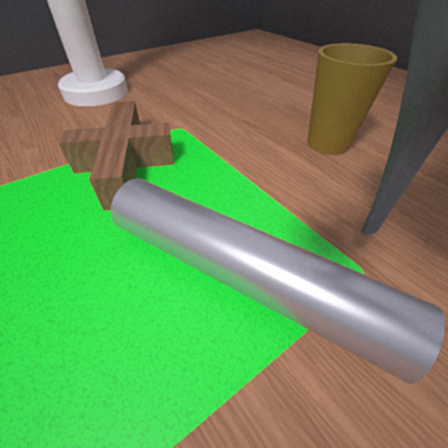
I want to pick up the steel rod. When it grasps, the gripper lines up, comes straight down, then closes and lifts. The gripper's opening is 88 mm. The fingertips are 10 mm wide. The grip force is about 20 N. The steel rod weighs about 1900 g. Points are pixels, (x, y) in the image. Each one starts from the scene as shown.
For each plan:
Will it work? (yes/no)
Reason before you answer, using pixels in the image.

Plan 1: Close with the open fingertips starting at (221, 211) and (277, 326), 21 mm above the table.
Way in: clear.
The fingers overlap it by 19 mm from their tips.
They meet a corner or a slope.
That's too steep for friction to hold.
Answer: no

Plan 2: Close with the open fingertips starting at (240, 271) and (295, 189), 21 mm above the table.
Way in: a finger hits the steel rod at (236, 253).
Answer: no
